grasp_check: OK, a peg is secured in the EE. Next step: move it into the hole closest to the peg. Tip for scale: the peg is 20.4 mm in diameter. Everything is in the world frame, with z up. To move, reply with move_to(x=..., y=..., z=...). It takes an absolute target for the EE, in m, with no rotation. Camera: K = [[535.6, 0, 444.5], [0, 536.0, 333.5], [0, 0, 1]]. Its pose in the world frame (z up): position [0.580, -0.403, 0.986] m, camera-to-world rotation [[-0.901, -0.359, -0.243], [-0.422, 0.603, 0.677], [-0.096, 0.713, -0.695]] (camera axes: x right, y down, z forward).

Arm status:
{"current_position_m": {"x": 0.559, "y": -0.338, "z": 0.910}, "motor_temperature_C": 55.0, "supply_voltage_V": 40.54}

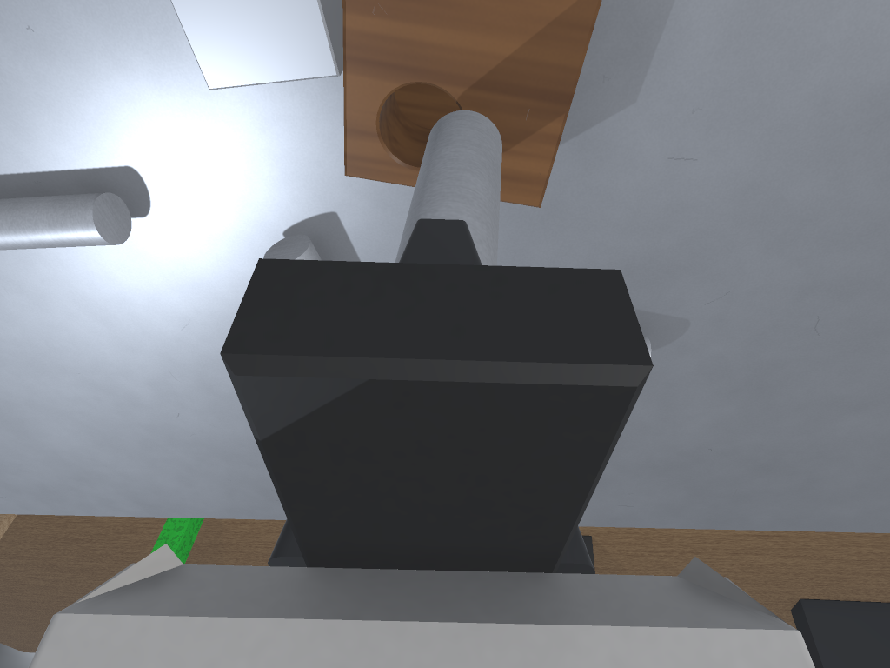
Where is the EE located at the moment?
{"x": 0.559, "y": -0.338, "z": 0.910}

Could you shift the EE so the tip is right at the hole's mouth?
move_to(x=0.571, y=-0.334, z=0.903)
